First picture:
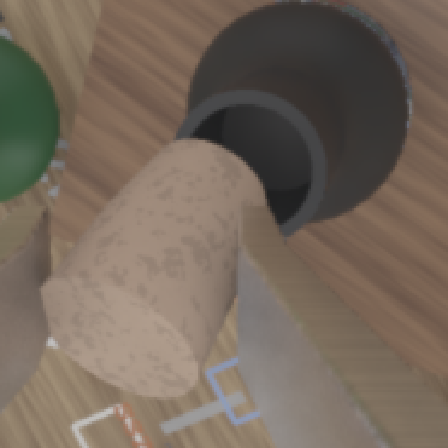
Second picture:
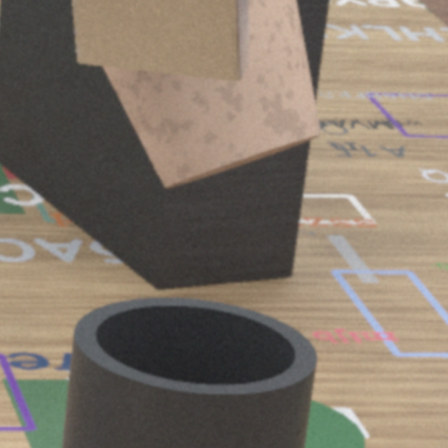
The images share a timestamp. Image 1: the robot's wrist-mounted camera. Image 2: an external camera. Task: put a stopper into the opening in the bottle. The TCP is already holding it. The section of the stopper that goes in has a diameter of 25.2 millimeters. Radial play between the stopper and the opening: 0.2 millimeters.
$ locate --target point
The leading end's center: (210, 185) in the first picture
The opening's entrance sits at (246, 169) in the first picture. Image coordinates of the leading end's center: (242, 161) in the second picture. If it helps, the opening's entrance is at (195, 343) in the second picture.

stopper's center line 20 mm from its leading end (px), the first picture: (157, 271)
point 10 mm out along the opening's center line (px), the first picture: (236, 181)
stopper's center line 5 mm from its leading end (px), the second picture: (229, 123)
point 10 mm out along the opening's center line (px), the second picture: (204, 271)
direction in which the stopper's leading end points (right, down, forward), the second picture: [0.32, 0.95, 0.00]
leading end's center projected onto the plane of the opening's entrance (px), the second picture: (219, 345)
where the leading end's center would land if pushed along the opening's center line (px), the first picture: (240, 154)
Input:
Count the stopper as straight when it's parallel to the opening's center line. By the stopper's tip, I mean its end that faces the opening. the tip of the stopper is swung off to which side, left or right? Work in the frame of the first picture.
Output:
right
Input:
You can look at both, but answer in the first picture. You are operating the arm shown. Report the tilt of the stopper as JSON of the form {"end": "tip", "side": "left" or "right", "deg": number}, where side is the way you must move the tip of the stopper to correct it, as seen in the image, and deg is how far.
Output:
{"end": "tip", "side": "left", "deg": 13}
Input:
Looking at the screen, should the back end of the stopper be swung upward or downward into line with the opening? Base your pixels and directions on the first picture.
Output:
upward
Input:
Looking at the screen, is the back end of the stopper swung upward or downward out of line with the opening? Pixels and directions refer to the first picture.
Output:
downward
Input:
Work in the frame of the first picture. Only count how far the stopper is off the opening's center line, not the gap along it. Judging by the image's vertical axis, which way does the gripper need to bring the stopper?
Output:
Down
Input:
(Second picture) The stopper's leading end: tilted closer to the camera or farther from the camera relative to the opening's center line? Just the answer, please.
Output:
closer
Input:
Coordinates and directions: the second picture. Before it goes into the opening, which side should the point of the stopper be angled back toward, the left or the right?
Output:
It should be angled back toward the left.
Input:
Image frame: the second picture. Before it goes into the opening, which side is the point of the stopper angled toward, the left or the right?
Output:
It's angled toward the right.
